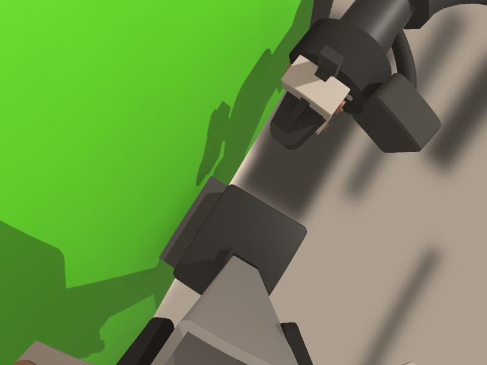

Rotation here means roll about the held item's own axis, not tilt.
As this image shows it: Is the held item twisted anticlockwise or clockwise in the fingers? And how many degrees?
clockwise, 31.2 degrees
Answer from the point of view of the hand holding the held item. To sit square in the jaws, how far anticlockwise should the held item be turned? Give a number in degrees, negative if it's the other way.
31.2
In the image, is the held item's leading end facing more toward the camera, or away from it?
away
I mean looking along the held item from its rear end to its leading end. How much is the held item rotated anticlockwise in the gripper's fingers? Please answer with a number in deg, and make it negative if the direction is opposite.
-31.2
